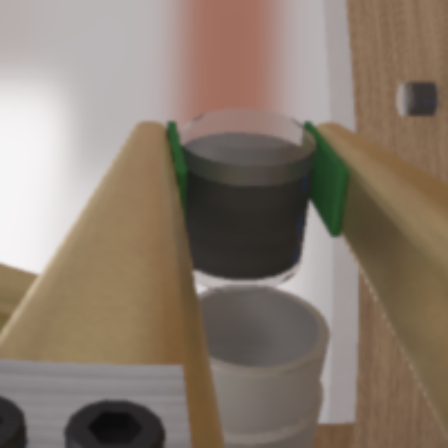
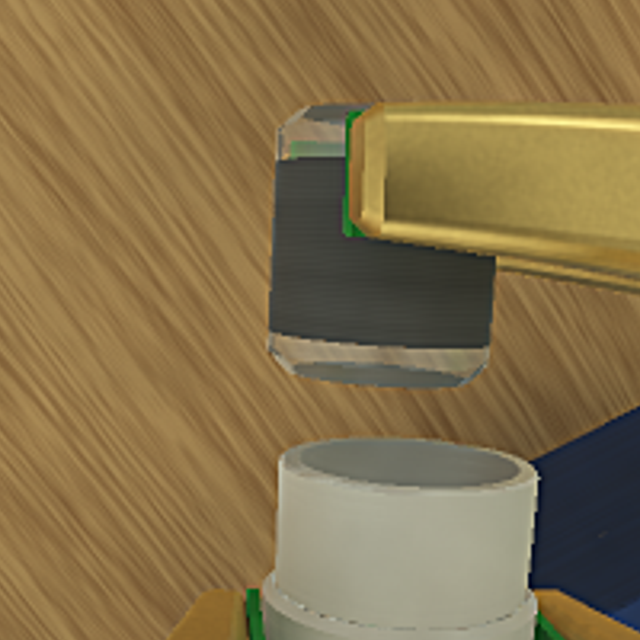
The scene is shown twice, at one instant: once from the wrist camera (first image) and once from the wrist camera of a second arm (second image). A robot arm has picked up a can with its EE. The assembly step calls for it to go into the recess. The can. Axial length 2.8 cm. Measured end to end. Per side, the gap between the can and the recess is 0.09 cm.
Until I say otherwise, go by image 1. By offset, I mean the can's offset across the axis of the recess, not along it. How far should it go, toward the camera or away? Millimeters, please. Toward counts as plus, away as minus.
+4.5 mm
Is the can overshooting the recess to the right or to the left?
left
